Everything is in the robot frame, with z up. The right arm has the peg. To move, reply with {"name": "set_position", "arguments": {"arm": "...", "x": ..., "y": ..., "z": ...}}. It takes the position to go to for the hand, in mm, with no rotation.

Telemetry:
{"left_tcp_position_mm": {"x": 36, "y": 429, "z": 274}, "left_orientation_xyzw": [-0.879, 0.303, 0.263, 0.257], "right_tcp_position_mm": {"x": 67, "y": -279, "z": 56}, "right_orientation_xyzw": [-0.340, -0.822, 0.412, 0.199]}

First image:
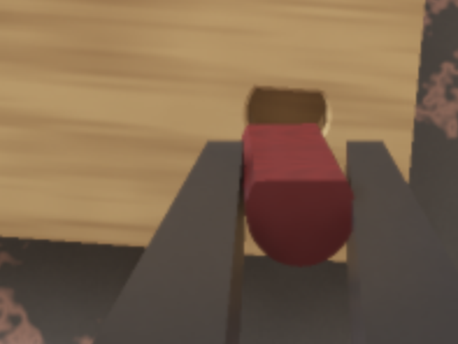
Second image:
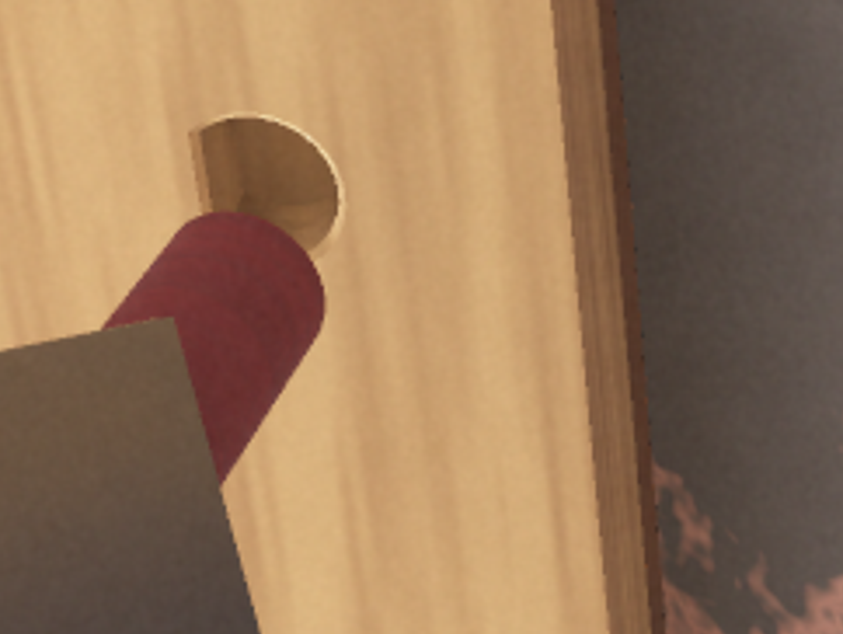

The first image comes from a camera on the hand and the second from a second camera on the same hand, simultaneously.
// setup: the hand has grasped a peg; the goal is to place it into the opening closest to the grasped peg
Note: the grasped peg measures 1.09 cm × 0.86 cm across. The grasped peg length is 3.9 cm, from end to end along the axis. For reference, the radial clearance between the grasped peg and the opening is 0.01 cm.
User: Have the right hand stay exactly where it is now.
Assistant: {"name": "set_position", "arguments": {"arm": "right", "x": 67, "y": -279, "z": 56}}
